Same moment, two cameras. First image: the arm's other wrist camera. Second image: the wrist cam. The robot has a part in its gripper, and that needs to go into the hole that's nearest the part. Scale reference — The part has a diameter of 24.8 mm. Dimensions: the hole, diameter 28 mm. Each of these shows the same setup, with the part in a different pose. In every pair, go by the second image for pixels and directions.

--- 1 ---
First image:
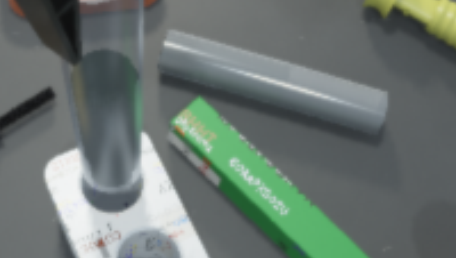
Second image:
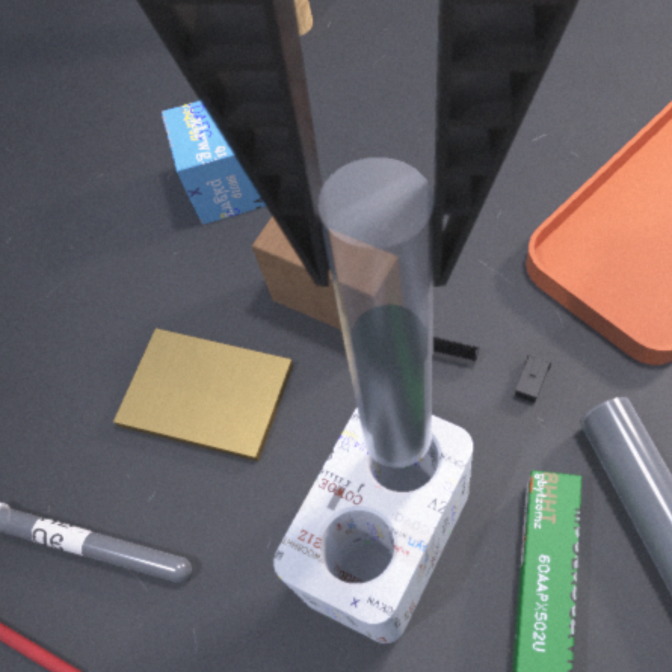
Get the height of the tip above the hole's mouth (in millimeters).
24.9

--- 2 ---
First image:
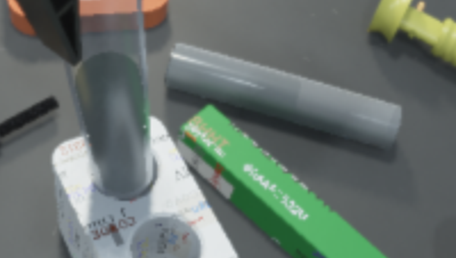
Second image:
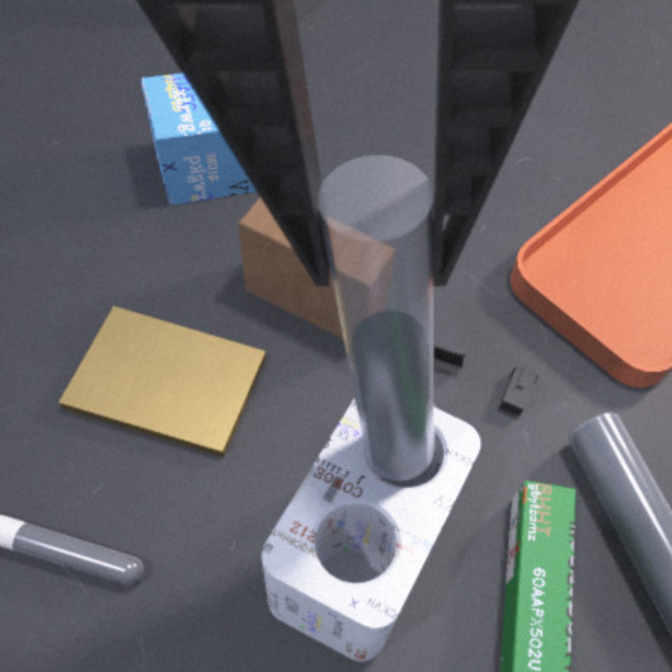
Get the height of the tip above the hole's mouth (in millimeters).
1.8

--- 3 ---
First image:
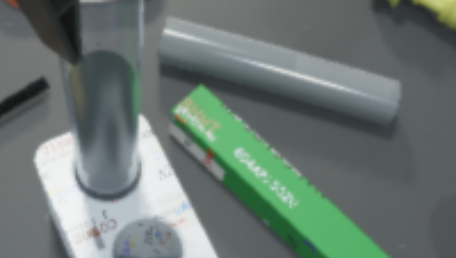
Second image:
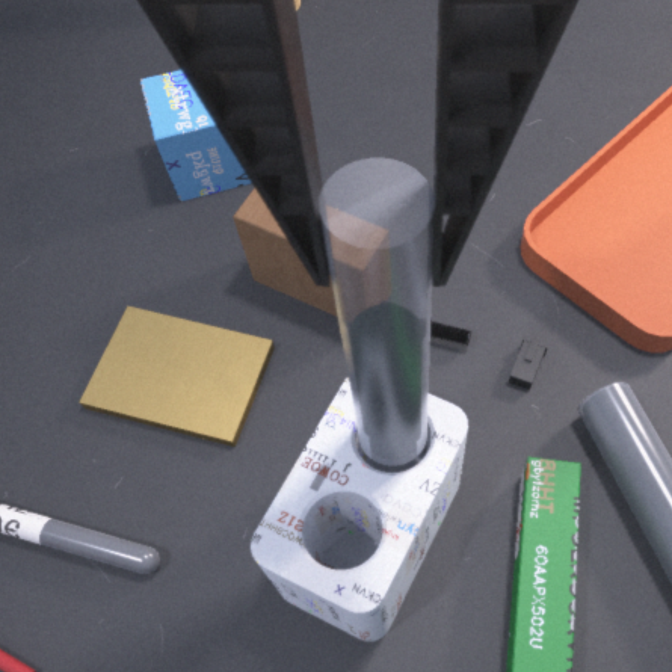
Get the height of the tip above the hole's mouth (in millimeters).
0.6
